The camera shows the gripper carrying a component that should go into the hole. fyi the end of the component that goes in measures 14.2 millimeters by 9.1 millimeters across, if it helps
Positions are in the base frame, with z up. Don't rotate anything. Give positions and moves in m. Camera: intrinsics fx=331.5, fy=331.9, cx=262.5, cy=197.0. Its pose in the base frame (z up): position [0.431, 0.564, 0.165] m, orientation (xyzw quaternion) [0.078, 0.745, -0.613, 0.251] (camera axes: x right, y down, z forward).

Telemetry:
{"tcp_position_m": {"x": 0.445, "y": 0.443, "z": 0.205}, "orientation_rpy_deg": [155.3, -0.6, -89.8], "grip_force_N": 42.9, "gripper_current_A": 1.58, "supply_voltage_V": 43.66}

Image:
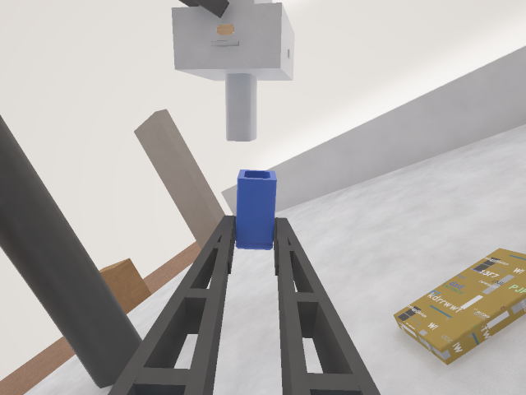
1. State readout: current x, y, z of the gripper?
{"x": 0.445, "y": 0.443, "z": 0.205}
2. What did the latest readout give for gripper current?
1.58 A
